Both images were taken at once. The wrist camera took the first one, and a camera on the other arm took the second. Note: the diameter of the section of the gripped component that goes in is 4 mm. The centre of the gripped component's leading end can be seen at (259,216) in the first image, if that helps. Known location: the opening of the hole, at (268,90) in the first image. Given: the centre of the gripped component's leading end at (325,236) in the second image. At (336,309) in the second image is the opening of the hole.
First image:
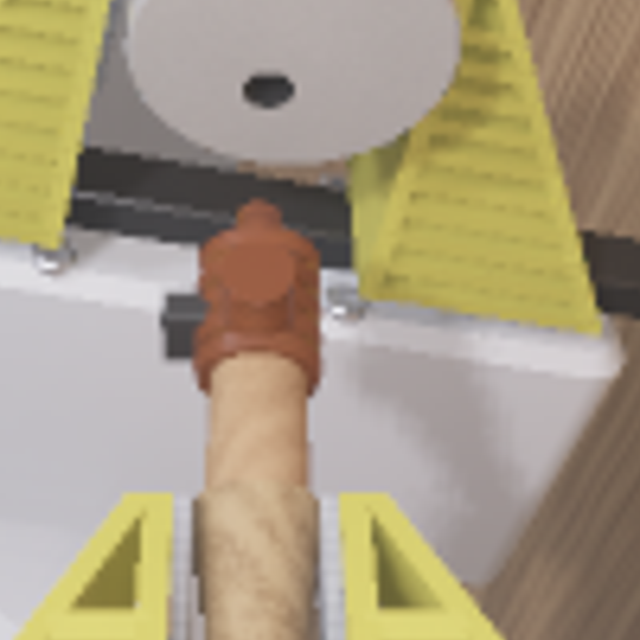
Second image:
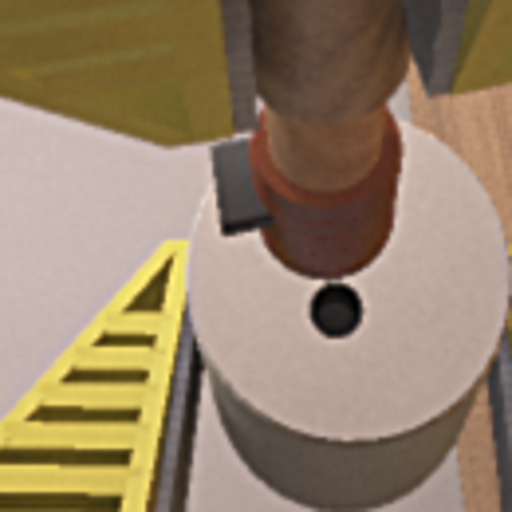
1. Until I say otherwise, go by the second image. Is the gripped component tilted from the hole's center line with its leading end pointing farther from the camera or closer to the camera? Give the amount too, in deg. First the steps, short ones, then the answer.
If it were straight, the gripped component would be seen about 23° from end-on
It's seen about 22° from end-on
Its tail end leans 23 - 22 = 1° closer to the camera, so its leading end points farther from the camera
=> farther, 1 deg
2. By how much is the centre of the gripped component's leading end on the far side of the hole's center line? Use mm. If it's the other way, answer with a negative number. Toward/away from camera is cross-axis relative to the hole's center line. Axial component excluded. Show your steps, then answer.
The second image: leading end at (325,236), hole at (336,309)
The first image: leading end at (259,216), hole at (268,90)
Let g be the gap along the axis, d the offset away from the second image's camera, and s the offset to the right in the second image
s ≈ -1.1 mm
In the second image it looks 5.2 mm out along the axis: 0.32 g + 0.95 d + 0.02 s = 5.2
In the first image it looks 10.8 mm out along the axis: 0.72 g - 0.66 d + 0.18 s = 10.8
Solving: g = 15.5 mm, d = 0.3 mm
=> 0.3
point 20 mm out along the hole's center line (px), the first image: (271,262)
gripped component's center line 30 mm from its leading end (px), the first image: (256,557)
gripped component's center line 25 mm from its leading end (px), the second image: (325,62)
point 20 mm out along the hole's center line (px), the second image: (341,214)
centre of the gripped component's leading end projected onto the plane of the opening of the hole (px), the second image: (324,306)
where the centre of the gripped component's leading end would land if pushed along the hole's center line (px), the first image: (257,86)
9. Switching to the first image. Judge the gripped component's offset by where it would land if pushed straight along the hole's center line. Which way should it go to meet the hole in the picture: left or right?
Right
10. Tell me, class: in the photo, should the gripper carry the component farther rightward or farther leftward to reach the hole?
It should carry it farther rightward.
